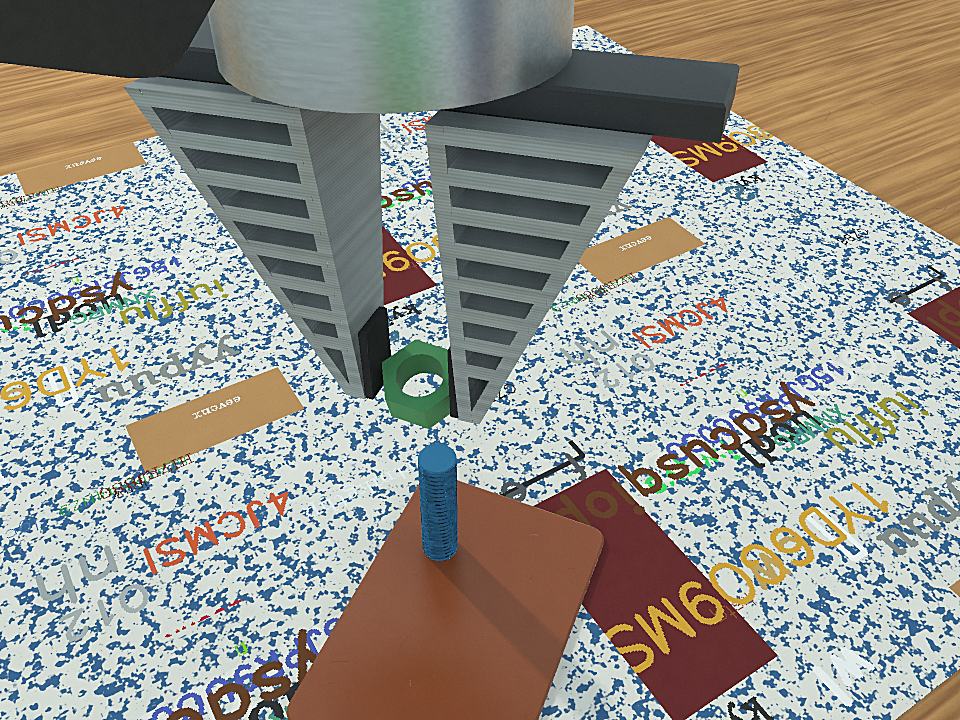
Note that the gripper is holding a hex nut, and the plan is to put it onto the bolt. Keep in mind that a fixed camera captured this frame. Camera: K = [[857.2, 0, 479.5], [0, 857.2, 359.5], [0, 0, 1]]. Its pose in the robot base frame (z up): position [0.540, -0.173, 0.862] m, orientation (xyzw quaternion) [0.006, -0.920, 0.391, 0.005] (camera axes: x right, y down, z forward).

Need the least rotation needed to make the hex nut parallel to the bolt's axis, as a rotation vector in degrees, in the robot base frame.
[16, -5, 0]
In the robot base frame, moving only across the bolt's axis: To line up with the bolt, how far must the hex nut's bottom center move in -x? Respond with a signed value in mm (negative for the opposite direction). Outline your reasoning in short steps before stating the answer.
Move right ≈ 2.3 mm, along [-1.00, -0.08, 0.00]
Move away from the camera ≈ 1.7 mm, along [0.08, -1.00, 0.00]
x: 2.3 × -1.0 + 1.7 × 0.08 = -2.2 mm
Answer: 2.2
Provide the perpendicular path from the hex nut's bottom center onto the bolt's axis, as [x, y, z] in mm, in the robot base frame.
[-2.2, -1.9, 0.0]
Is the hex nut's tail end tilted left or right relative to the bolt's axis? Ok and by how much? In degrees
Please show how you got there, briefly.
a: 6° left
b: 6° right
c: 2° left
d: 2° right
Bottom at x=424, y=393
10 mm back along its center line: x=418, y=371
If it were straight, that would be at x=423, y=361
The difference has a component of 5.1 px left
At about 4.62 px/mm, that's 5.1 / 4.62 = 1.1 mm
Its tail end leans asin(1.1 / 10) = 6° that way, so its bottom points right
Answer: a
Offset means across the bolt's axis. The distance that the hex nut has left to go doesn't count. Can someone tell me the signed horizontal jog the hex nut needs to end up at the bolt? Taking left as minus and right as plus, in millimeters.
+2.3 mm
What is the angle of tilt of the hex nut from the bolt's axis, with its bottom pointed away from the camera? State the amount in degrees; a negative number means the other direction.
16
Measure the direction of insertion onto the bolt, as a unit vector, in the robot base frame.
[0.00, 0.00, -1.00]
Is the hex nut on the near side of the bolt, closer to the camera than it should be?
Yes
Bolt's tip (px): x=437, y=457
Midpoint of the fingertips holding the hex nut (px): x=420, y=394
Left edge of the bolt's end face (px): x=417, y=458
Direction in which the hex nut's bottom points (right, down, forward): [0.08, 0.50, 0.86]
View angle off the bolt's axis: 40°
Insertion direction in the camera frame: [-0.01, 0.72, 0.69]
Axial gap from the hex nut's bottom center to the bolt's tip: 25.0 mm
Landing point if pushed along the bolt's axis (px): x=428, y=463
